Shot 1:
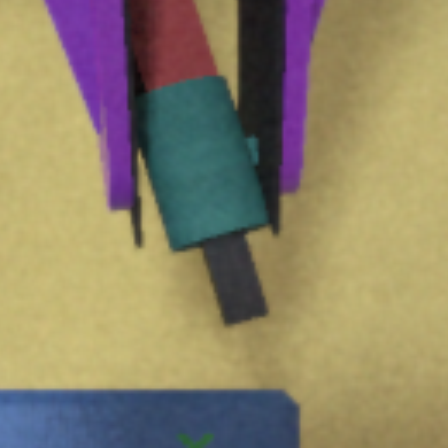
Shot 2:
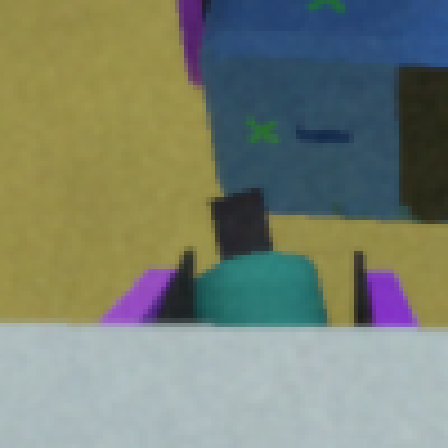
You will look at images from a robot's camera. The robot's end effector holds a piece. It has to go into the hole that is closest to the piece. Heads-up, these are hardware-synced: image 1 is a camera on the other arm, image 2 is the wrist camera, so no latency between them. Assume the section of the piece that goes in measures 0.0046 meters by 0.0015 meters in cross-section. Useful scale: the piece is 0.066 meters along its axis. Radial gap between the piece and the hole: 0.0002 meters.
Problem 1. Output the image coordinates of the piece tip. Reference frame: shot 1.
[247, 320]

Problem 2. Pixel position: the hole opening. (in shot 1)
[181, 392]

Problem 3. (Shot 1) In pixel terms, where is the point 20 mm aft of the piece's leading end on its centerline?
[189, 134]

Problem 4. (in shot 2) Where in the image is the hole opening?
[324, 136]

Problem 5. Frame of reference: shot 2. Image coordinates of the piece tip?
[236, 197]

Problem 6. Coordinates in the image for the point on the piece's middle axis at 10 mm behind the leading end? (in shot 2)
[254, 294]

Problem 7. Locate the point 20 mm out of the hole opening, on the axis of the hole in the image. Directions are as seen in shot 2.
[297, 330]

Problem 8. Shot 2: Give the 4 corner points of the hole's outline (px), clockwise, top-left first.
[296, 128], [352, 131], [352, 144], [297, 141]

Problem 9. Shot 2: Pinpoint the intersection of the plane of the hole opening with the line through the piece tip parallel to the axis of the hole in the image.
[247, 131]

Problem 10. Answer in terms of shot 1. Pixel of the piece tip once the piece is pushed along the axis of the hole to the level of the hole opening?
[247, 392]

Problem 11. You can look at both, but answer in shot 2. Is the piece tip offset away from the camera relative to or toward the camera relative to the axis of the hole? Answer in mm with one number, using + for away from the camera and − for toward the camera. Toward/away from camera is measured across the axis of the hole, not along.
1

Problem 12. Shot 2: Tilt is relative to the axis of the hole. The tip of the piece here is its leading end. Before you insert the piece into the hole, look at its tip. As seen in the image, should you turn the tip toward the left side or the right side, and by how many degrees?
The right side, 16.3 degrees

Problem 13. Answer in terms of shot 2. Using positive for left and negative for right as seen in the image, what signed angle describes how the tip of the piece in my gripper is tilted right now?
16.3°

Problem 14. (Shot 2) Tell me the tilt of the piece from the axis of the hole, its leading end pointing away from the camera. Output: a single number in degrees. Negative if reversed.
1.8

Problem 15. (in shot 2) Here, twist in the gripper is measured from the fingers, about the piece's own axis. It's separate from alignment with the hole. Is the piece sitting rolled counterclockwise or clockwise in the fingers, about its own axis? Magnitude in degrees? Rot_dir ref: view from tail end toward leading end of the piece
Unclear from this view: somewhere between 1.0° counterclockwise and 34.0° counterclockwise. I'd look again from closer, or from another side.

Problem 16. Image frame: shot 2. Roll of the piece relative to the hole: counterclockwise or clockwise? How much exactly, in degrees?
Unclear from this view: probably between 7.0° clockwise and 26.0° counterclockwise. I'd look again from closer, or from another side.

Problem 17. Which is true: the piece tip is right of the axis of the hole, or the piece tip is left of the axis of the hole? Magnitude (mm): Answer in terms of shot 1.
7 mm right

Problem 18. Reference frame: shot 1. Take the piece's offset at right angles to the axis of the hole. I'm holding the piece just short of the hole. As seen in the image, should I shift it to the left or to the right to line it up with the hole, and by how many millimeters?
To the left, 7 mm
